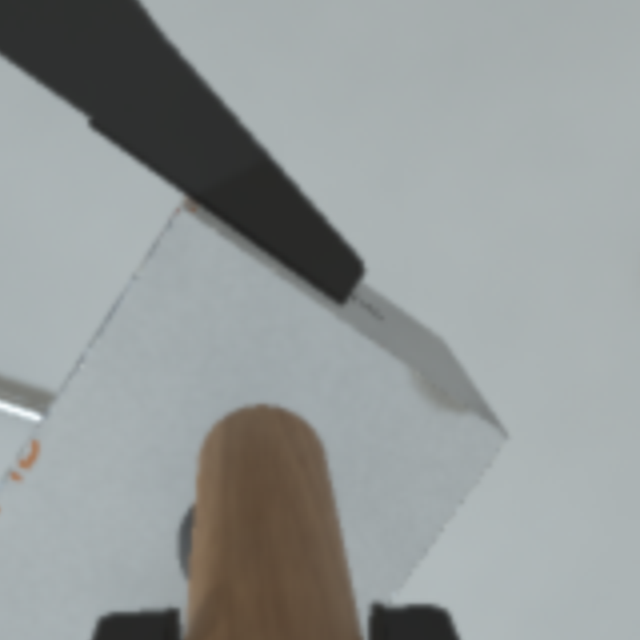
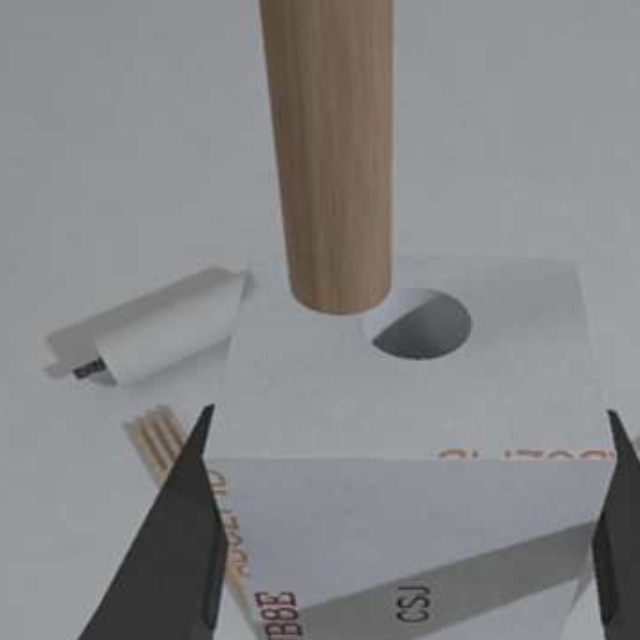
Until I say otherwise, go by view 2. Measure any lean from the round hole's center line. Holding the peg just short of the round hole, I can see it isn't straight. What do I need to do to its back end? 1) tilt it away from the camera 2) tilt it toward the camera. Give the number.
2
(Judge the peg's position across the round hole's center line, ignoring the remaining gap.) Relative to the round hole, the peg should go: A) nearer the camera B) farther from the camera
B
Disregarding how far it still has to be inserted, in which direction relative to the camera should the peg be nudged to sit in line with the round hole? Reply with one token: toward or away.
away
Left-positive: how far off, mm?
8.6 mm
